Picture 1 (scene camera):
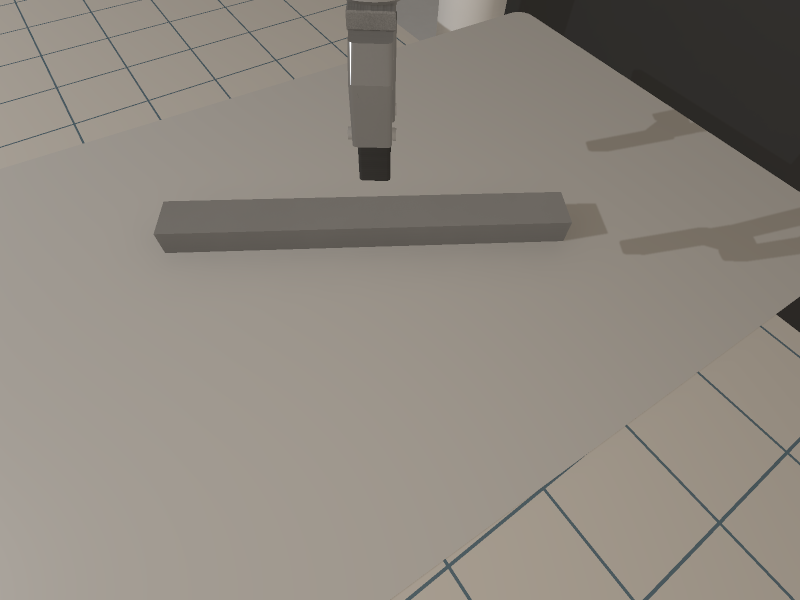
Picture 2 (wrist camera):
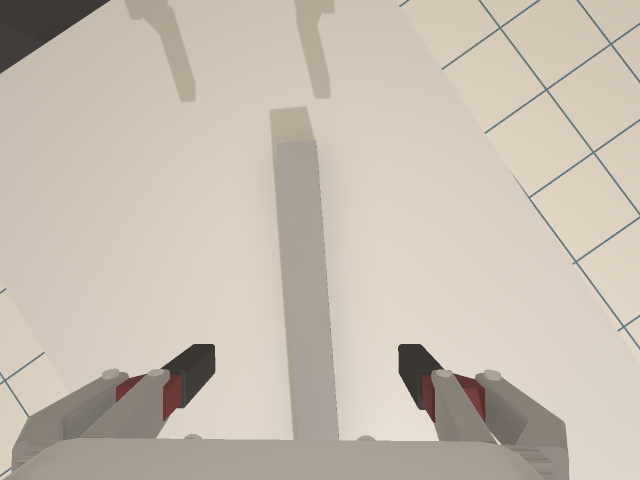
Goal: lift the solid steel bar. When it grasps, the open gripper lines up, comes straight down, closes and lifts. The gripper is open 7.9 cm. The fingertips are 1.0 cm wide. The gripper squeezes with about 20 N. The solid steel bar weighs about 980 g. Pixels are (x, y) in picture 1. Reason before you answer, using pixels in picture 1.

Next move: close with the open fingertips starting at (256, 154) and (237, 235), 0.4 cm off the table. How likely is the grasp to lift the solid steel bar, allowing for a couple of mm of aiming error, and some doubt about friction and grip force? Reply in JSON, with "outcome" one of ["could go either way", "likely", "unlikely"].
Way in: a finger hits the solid steel bar at (239, 231).
Answer: {"outcome": "unlikely"}
